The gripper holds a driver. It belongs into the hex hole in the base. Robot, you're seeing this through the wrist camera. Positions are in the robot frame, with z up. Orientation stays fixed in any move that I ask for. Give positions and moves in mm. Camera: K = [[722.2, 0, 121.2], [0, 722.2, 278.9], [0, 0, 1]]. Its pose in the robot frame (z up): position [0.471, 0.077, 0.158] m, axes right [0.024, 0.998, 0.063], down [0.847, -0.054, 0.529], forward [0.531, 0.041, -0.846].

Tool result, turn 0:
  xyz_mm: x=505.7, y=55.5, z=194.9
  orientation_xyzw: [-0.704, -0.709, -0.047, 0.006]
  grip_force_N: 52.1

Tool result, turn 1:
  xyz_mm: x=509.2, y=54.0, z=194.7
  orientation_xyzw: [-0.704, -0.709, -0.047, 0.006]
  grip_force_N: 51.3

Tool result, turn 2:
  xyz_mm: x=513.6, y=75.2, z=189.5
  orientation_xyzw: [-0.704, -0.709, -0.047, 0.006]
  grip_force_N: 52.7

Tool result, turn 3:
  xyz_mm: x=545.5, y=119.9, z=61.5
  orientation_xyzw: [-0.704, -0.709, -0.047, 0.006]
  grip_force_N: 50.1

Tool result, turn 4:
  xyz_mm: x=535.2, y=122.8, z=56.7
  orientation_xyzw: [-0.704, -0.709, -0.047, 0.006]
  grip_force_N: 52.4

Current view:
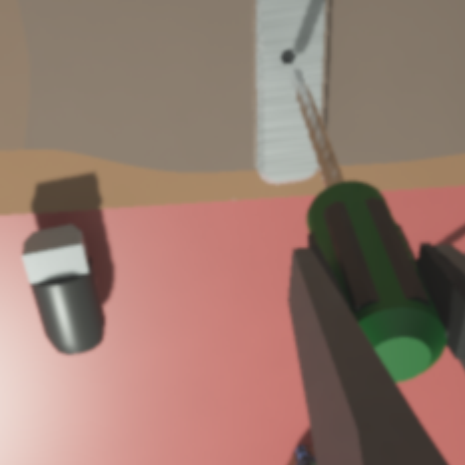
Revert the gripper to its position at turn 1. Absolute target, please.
x=509.2, y=54.0, z=194.7
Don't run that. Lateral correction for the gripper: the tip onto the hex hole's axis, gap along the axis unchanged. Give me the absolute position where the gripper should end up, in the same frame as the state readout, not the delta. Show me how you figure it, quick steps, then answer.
Now at x=535.2, y=122.8, z=56.7
Move by x=-3.3, y=-0.9, z=0.0
x: 535.2 - 3.3 = 531.9
y: 122.8 - 0.9 = 121.9
z: 56.7 + 0.0 = 56.7
Answer: x=531.9, y=121.9, z=56.7
